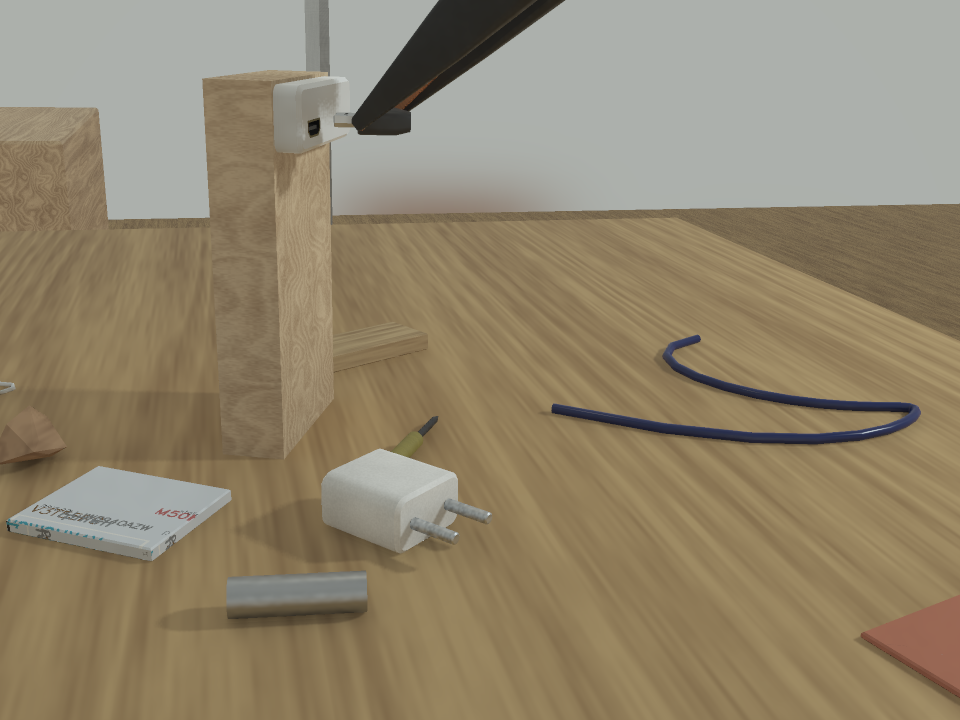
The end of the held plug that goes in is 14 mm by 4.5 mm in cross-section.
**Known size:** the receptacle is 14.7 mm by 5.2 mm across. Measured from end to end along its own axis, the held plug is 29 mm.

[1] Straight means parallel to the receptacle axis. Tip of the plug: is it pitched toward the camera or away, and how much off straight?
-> Toward, 11°

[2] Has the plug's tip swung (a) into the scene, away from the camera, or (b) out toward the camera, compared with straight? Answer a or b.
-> b

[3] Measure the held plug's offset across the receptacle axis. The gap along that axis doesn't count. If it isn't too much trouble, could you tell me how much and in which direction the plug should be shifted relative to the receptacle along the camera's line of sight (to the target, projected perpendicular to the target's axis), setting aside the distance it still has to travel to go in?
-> 2 mm away from the camera

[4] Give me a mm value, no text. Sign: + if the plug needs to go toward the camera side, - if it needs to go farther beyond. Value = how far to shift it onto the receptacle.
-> -2
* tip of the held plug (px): (335, 119)
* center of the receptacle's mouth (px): (314, 127)
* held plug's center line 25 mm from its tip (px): (400, 121)
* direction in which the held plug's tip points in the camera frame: [-1.00, -0.01, -0.06]
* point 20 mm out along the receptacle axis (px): (364, 130)
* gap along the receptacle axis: 9 mm
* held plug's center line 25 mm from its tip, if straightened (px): (398, 122)
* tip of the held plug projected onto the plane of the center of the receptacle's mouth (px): (312, 118)
